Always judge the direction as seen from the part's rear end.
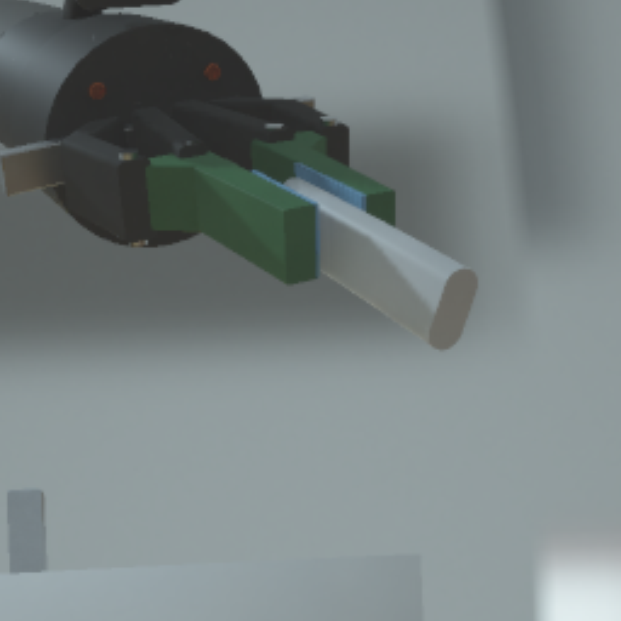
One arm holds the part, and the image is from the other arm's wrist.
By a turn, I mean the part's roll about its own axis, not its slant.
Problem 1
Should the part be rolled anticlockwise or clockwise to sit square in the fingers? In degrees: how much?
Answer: 19° clockwise
